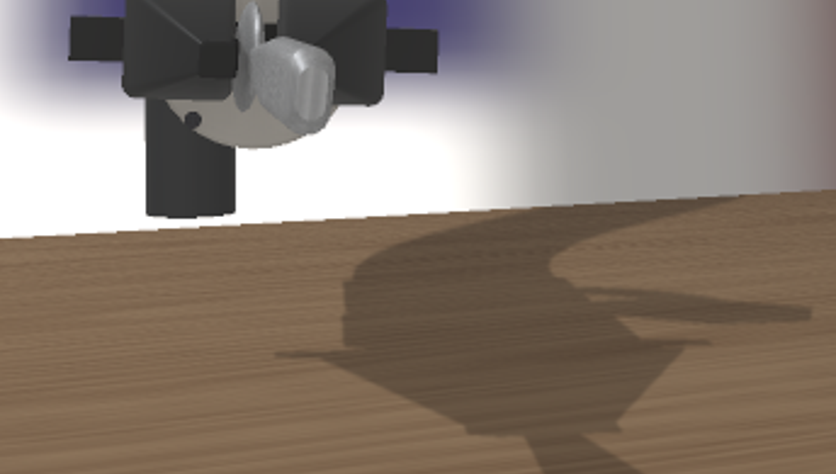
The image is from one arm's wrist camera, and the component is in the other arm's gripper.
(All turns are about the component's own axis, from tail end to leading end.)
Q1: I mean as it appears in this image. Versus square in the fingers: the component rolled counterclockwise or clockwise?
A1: clockwise
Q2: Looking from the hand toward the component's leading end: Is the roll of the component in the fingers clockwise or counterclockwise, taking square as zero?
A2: counterclockwise
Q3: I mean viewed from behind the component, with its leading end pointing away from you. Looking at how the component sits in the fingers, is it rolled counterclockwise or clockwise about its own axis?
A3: counterclockwise
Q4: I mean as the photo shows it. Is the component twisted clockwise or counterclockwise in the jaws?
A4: clockwise
